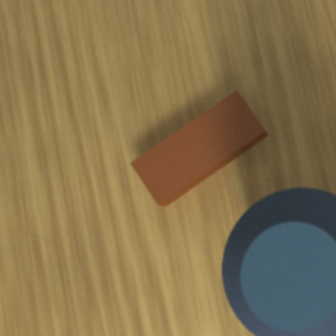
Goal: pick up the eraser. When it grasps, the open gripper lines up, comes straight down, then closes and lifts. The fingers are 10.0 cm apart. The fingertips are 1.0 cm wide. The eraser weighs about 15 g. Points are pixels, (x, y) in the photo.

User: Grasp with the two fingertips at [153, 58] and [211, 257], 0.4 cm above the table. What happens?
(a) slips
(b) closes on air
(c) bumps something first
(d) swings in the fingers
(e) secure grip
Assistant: e
